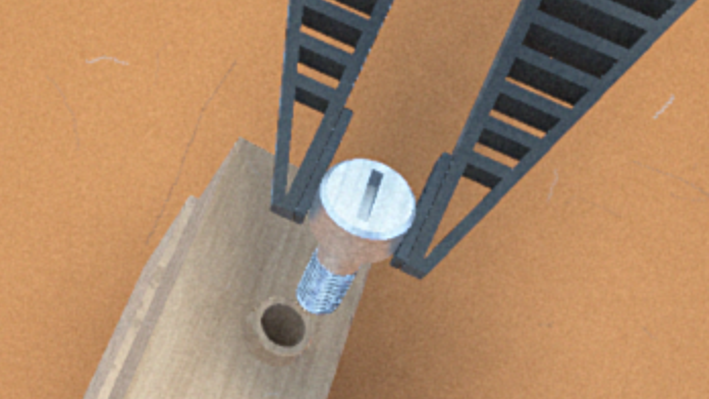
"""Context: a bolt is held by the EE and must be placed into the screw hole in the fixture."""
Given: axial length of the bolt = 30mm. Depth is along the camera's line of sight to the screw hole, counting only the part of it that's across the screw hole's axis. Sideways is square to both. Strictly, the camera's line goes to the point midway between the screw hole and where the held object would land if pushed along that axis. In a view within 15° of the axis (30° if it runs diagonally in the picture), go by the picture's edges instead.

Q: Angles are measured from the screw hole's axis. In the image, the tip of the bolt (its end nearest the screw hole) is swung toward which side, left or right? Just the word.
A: right
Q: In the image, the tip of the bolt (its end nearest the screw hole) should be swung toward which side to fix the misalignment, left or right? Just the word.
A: left
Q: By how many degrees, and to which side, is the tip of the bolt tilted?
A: 9° to the right
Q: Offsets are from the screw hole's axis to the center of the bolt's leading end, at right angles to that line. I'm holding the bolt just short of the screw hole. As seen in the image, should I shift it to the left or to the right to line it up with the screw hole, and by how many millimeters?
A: To the left, 1.0 mm
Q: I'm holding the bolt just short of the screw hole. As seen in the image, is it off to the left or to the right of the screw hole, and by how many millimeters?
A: To the right, 1.0 mm
